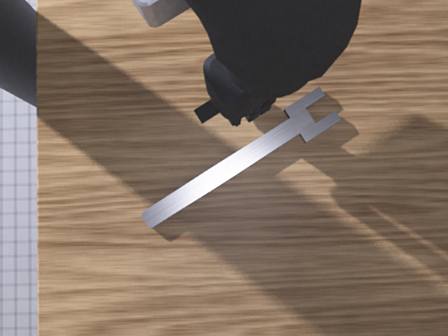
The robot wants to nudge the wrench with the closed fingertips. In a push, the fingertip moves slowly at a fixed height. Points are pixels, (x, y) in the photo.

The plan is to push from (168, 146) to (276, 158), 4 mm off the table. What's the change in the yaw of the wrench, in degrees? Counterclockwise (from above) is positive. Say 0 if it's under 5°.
0
